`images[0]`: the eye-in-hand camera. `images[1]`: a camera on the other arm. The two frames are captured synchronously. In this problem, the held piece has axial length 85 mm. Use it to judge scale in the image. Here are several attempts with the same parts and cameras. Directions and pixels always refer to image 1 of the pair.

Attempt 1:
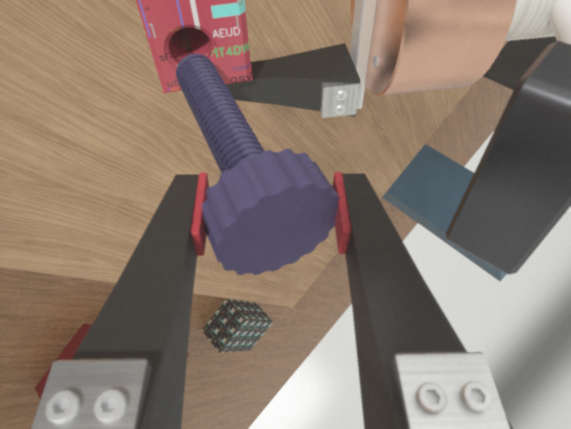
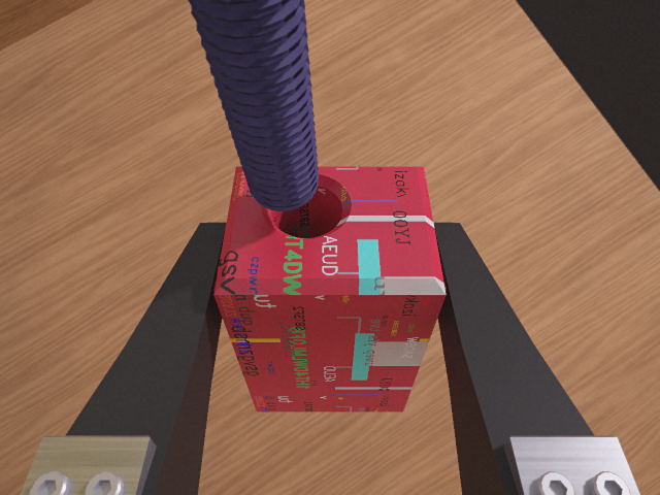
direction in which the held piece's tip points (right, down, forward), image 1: [-0.41, -0.73, 0.55]
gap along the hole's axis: 7.0 mm

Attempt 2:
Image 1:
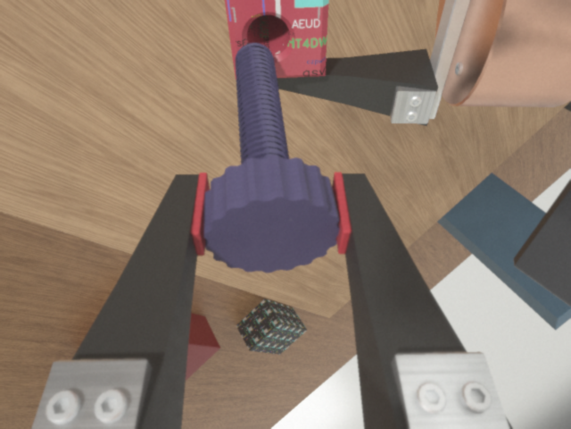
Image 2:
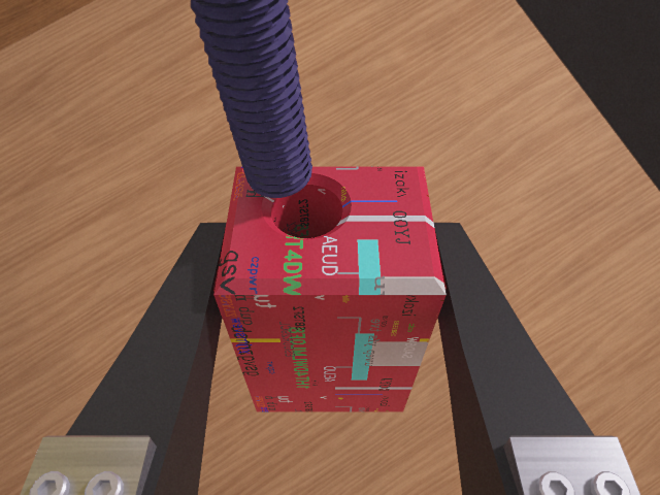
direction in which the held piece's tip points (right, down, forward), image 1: [-0.11, -0.81, 0.58]
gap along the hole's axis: 4.1 mm

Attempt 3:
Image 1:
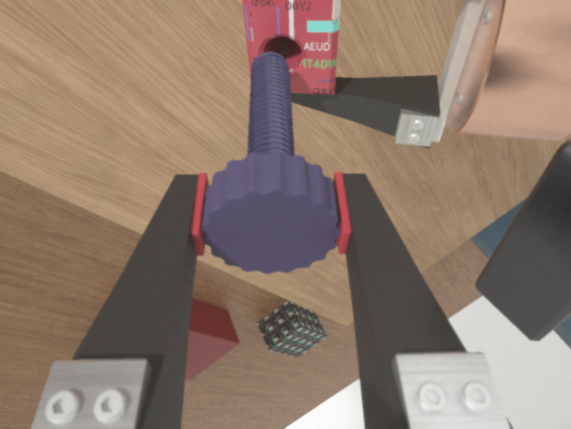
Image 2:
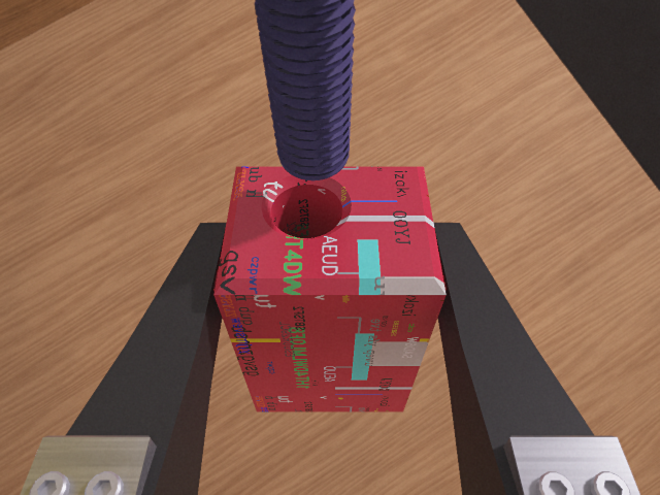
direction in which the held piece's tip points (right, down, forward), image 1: [-0.03, -0.77, 0.64]
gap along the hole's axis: 12.4 mm

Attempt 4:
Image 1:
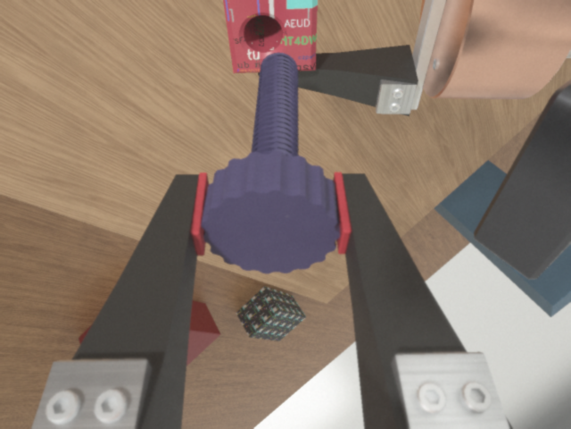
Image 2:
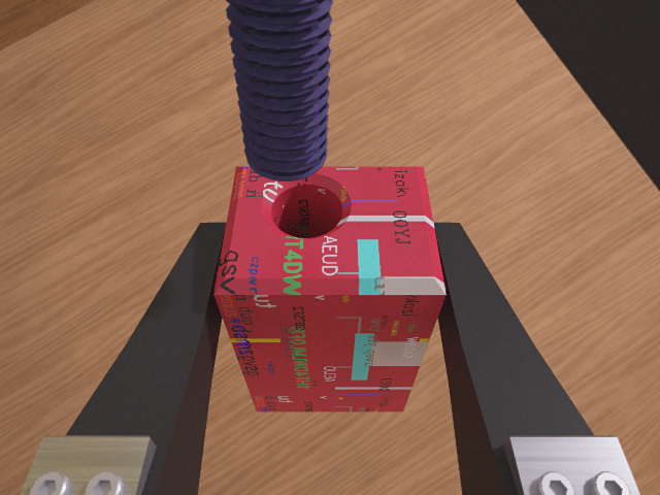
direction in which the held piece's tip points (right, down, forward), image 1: [0.02, -0.77, 0.64]
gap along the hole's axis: 20.7 mm
